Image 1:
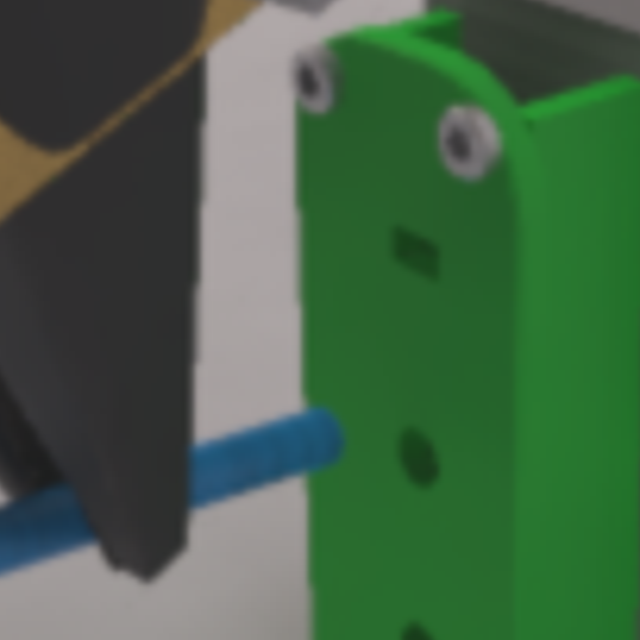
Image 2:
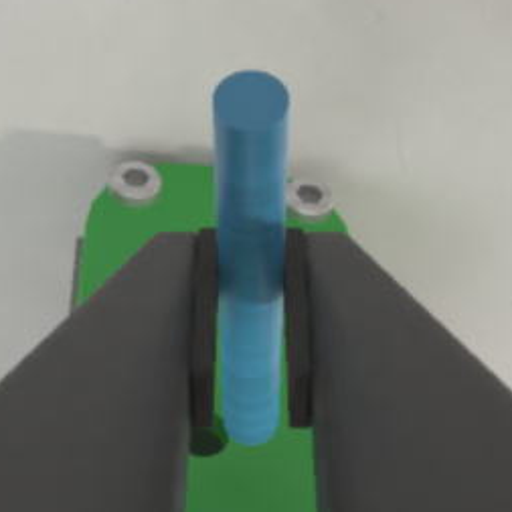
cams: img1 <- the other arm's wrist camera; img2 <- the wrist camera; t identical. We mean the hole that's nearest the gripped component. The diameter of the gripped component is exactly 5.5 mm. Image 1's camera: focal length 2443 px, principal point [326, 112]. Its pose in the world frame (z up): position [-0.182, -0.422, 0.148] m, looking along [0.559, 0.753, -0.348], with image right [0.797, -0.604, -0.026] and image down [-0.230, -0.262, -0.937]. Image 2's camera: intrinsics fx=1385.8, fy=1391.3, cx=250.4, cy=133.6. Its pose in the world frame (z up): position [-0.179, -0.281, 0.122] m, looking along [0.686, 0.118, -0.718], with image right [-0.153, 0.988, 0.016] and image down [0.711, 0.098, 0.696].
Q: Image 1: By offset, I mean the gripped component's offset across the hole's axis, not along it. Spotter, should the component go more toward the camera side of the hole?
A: Yes

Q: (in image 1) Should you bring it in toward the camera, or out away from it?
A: In toward the camera

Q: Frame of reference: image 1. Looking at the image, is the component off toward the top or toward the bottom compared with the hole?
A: It's off toward the top of the image.

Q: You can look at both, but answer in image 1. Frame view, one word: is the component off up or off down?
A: up

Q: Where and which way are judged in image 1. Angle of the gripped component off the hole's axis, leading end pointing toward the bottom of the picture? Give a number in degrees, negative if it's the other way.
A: 2

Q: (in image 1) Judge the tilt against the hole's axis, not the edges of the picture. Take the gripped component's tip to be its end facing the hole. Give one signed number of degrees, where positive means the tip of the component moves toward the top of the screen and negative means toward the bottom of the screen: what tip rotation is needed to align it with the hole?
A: 2

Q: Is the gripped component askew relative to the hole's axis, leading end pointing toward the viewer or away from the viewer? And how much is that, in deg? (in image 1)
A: 12° away

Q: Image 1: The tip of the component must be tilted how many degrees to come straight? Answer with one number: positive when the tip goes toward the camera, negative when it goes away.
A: +12°
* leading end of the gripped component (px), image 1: [321, 436]
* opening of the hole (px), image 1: [417, 458]
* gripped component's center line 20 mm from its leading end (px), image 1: [159, 488]
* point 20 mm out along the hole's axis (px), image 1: [240, 529]
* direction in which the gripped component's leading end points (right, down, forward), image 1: [0.69, -0.13, 0.71]
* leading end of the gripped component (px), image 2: [250, 419]
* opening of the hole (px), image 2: [201, 432]
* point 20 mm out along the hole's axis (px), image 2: [228, 312]
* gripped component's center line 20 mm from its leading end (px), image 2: [250, 316]
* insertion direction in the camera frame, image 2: [-0.15, 0.71, 0.69]
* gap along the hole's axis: 8 mm
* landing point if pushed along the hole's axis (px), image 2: [239, 464]
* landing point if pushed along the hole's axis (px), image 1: [390, 410]
